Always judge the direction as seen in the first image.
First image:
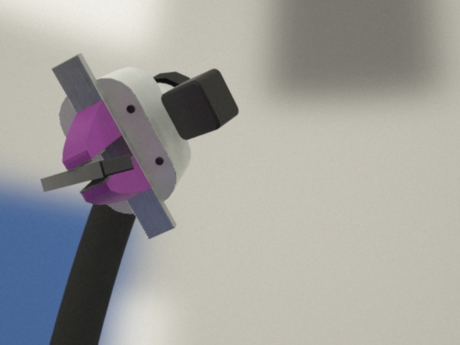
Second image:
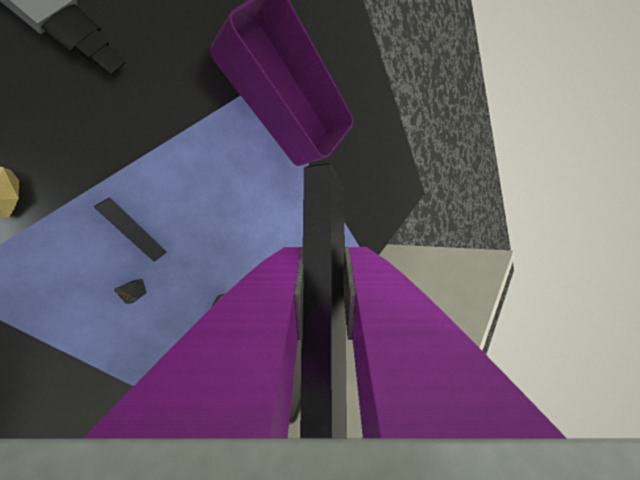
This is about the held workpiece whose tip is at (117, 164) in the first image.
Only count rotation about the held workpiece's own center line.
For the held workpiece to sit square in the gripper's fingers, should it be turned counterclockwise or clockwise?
Counterclockwise
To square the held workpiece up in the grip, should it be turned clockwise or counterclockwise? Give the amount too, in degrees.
Counterclockwise, 16°
